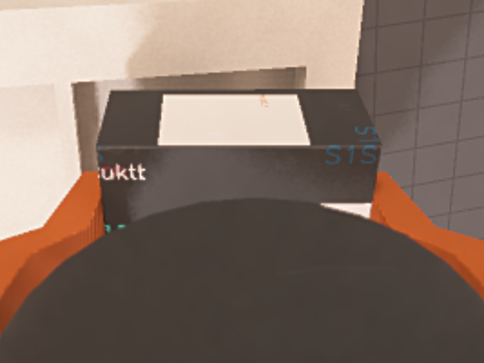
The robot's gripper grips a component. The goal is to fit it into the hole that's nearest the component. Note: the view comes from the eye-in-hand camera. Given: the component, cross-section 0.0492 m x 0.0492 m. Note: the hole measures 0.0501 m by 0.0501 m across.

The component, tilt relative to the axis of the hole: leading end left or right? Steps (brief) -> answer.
Leading end at (231, 188)
10 mm back along its center line: (233, 217)
If it were straight, that would be at (241, 214)
The difference has a component of 8.3 px left
At about 4.86 px/mm, that's 8.3 / 4.86 = 1.7 mm
Its back end leans asin(1.7 / 10) = 10° that way, so its leading end points right
Answer: right

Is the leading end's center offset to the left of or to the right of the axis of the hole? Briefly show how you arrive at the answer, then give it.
Leading end at (231, 188), hole at (193, 175)
Gap along the axis ≈ 7.3 mm
Pushed straight in, it lands at (225, 170)
Its miss has a component of 31.4 px right
Scale that way ≈ 4.38 px/mm
Offset = 31.4 / 4.38 = 7.2 mm
Answer: right

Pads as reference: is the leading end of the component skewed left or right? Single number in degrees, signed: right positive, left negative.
-1

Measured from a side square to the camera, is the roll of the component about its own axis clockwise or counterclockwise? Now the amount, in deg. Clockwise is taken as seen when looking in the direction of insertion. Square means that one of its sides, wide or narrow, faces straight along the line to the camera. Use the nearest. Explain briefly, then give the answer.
Across its leading end, its midline runs from (119, 188) to (343, 187)
Square to the camera, that would run from (120, 195) to (344, 180)
So it's rolled about 4° clockwise
Answer: clockwise, 4 degrees

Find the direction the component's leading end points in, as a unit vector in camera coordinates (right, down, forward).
[-0.02, -0.51, 0.86]
